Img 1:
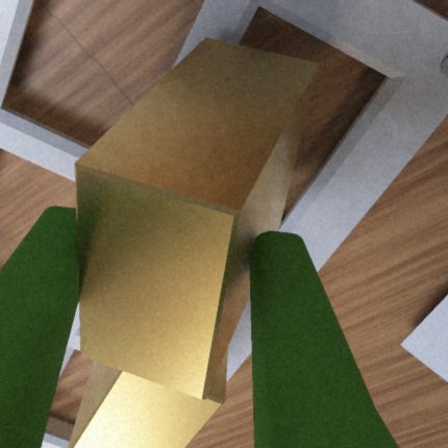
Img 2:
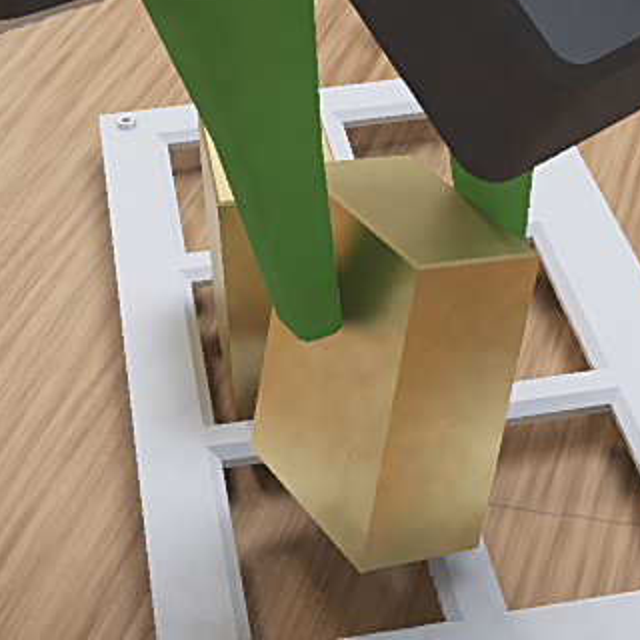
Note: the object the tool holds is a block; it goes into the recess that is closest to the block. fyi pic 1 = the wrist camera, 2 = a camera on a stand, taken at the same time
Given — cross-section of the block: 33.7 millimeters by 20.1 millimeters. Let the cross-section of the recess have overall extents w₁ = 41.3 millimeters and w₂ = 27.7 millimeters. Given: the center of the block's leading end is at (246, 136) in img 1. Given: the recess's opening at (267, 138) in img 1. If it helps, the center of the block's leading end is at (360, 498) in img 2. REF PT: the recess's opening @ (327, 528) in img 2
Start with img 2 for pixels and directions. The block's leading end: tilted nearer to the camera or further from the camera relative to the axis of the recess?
nearer
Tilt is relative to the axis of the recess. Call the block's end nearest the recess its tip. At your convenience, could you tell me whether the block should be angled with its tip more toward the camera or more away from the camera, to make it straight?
Away
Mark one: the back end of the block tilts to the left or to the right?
right
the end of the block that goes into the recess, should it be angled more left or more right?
right
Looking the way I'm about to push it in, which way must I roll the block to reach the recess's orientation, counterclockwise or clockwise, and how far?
Clockwise, 20°.
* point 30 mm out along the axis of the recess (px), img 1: (269, 223)
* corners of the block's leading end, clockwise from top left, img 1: (209, 39), (316, 64), (278, 220), (190, 194)
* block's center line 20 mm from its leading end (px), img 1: (213, 189)
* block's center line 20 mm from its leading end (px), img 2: (382, 380)
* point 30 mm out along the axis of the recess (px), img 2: (317, 369)
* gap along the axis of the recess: 6 mm
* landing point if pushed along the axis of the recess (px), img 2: (361, 527)
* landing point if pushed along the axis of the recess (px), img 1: (247, 123)
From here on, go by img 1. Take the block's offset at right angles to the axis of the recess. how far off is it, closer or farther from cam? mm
closer, 3 mm
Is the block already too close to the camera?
Yes
